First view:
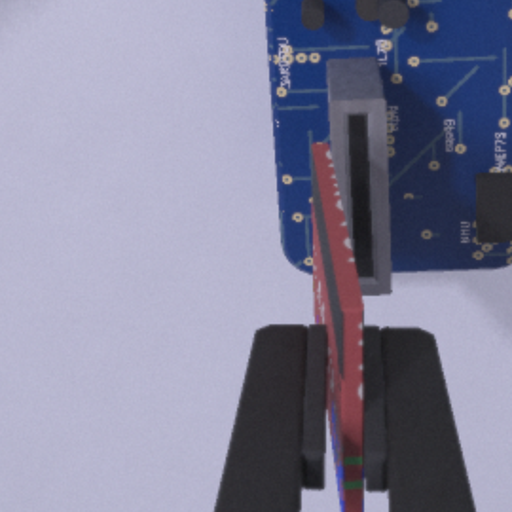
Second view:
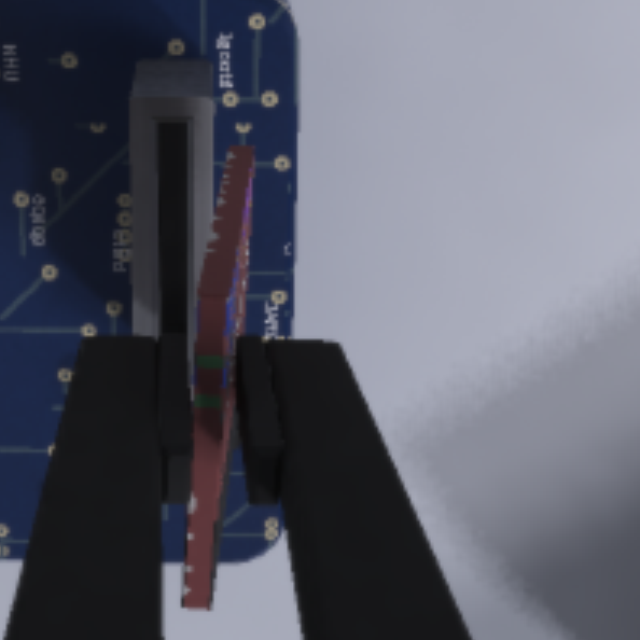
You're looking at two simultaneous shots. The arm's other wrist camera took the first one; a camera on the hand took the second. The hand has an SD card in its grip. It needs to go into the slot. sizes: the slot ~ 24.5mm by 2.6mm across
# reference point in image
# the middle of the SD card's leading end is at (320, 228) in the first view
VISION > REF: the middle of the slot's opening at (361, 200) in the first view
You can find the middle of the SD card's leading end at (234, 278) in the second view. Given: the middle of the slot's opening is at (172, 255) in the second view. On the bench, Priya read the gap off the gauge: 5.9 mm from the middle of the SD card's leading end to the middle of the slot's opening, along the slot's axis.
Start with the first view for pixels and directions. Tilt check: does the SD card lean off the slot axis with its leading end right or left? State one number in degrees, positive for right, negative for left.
-5
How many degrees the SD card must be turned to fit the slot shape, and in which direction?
2° counterclockwise
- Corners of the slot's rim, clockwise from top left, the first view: (347, 117), (367, 116), (374, 280), (355, 281)
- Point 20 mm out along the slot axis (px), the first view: (371, 297)
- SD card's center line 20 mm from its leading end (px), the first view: (338, 334)
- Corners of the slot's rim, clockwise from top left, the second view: (156, 124), (186, 124), (186, 378), (158, 378)
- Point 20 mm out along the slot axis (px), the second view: (167, 349)
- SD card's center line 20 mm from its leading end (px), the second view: (218, 382)
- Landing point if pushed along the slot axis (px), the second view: (233, 254)
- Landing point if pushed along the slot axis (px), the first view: (320, 203)
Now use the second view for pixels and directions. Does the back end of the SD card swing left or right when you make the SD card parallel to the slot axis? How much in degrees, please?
5° right
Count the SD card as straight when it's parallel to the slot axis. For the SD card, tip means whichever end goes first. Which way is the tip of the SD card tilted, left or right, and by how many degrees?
Right, 5 degrees
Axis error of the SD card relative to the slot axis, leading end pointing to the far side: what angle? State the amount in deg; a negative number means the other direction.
0
